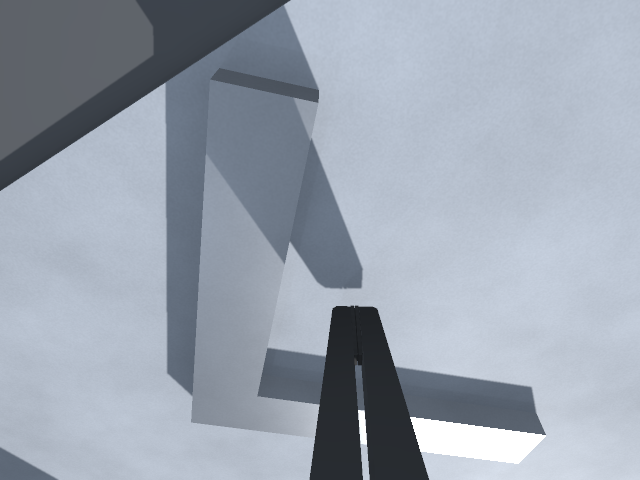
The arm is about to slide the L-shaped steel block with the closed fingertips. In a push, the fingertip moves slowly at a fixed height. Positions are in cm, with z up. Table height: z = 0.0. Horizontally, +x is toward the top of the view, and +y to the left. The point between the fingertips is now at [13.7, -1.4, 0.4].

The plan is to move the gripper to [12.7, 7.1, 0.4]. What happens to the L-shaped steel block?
It slides, and turns counterclockwise by about 25° (seen from above).

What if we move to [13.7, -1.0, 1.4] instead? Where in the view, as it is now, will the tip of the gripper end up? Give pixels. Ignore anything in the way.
[342, 333]

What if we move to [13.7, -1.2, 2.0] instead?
[352, 347]

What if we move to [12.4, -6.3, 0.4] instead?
[489, 338]

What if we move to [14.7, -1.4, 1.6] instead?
[357, 315]

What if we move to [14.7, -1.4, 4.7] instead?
[365, 409]
